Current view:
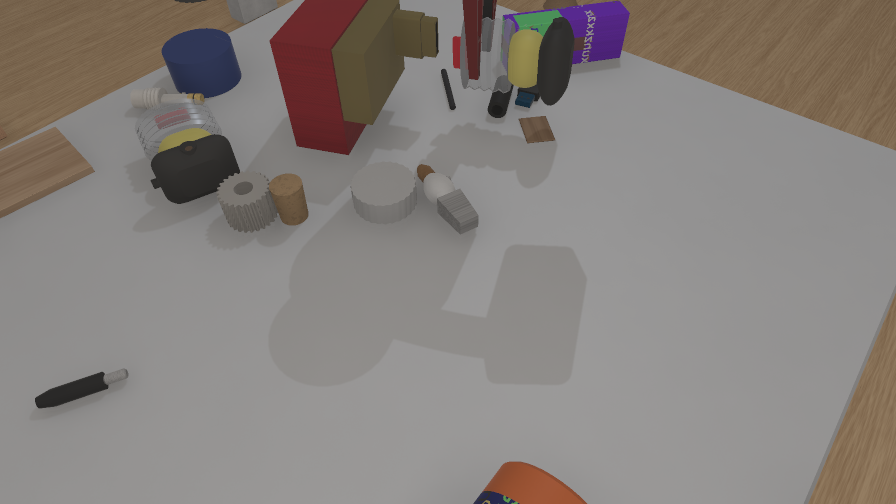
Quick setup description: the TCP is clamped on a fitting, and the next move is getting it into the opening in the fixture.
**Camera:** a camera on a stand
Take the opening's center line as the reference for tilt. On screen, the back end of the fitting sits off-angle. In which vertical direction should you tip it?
Down

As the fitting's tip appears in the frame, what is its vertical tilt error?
Tip tilted down

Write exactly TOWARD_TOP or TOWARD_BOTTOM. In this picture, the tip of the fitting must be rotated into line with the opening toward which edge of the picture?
TOWARD_TOP

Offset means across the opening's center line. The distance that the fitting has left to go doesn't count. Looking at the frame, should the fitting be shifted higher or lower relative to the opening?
Higher
